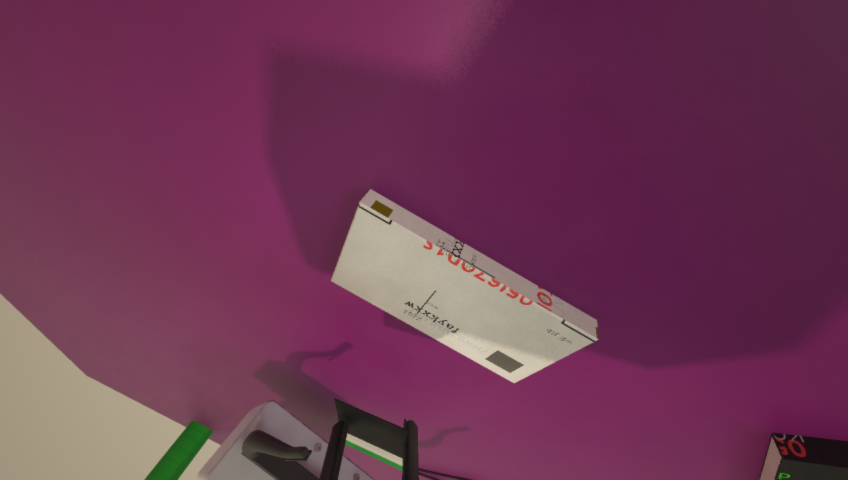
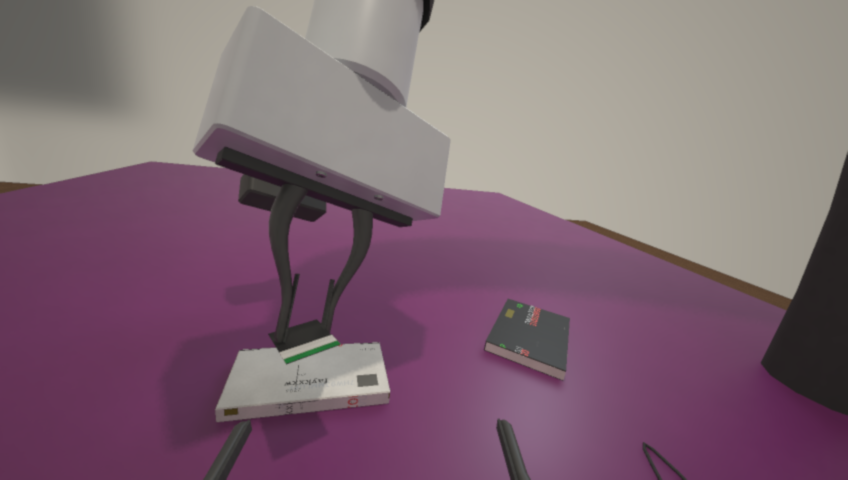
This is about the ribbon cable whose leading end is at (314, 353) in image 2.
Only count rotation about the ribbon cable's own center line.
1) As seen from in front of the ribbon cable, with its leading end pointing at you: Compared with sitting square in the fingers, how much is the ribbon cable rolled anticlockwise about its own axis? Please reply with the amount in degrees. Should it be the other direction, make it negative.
22
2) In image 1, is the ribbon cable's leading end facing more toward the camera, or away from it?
Away
